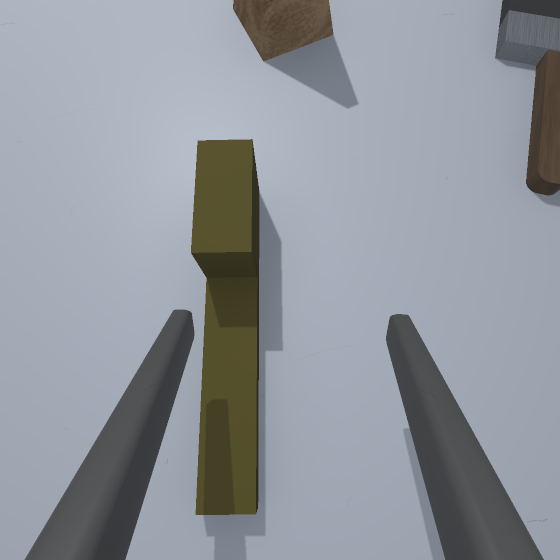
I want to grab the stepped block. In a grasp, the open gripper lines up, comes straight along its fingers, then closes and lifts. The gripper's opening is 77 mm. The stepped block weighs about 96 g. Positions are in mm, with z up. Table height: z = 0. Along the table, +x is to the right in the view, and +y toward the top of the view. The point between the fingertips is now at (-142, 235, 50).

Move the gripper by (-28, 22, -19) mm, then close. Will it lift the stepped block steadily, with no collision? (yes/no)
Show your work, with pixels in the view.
Open fingertips: (143, 285) and (311, 288)
Their height above the table: 31 mm
Way in: clear.
Between the pads: nothing. They close 7 mm short of it.
Answer: no

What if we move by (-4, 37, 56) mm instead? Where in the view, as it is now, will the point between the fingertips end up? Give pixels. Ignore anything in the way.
(275, 161)

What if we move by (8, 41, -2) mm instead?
(307, 232)

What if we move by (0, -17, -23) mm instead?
(289, 374)

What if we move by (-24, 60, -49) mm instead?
(245, 236)
